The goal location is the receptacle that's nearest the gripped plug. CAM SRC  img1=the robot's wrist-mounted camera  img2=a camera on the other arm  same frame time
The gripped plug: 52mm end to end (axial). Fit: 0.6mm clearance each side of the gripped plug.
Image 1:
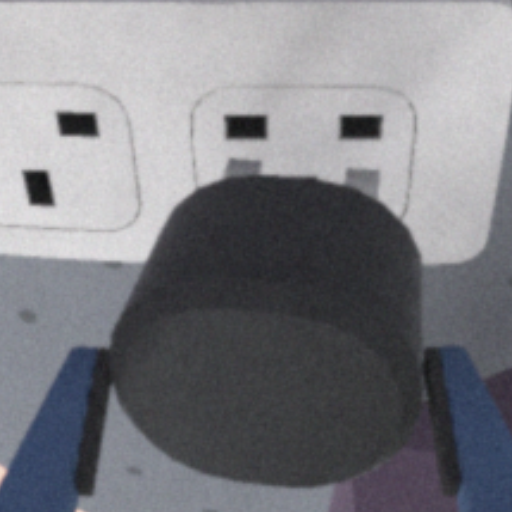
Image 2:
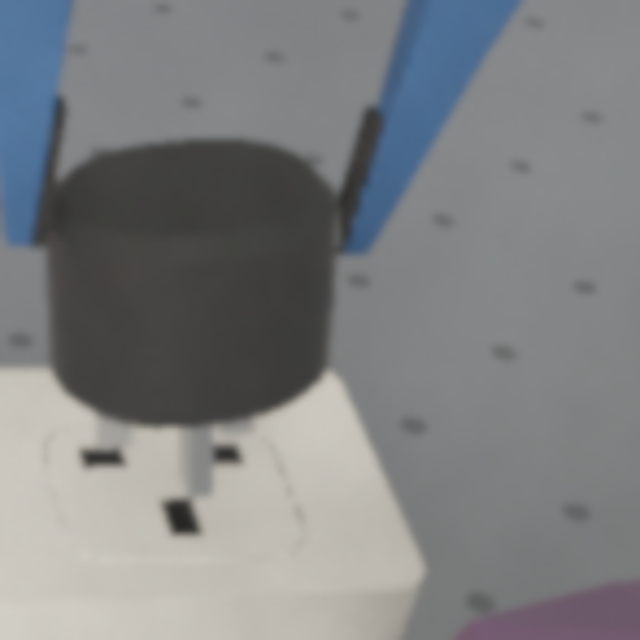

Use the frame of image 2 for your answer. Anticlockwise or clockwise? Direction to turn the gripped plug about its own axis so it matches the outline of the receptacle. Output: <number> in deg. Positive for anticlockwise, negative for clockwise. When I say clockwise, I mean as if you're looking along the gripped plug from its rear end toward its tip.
1
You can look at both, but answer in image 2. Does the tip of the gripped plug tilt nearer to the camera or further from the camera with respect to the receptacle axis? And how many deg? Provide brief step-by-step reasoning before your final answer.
If it were straight, the gripped plug would be seen about 52° from end-on
It's seen about 58° from end-on
Its rear end leans 58 - 52 = 6° further from the camera, so its tip points nearer to the camera
Answer: 6° nearer
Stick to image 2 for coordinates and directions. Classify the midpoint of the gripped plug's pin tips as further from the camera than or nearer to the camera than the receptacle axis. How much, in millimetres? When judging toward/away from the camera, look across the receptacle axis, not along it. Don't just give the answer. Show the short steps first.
Image 2: tip at (185, 464), receptacle at (172, 489)
Image 1: tip at (302, 214), receptacle at (303, 166)
Let g be the gap along the axis, d the offset away from image 2's camera, and s the offset to the right in image 2
s ≈ 1.4 mm
In image 2 it looks 4.7 mm out along the axis: 0.78 g + 0.63 d = 4.7
In image 1 it looks 9.3 mm out along the axis: 0.62 g - 0.73 d + 0.28 s = 9.3
Solving: g = 9.4 mm, d = -4.2 mm
Answer: 4.2 mm nearer
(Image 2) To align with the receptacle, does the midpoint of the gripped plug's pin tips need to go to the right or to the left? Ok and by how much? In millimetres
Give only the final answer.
1.4 mm left
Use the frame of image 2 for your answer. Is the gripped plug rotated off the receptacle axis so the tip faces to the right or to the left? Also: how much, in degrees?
10° right
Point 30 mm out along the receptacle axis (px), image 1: (303, 275)
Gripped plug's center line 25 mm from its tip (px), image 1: (284, 294)
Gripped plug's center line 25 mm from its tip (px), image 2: (187, 336)
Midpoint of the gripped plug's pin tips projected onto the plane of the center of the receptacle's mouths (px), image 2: (176, 505)
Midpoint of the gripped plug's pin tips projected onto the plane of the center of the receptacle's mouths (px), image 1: (302, 183)
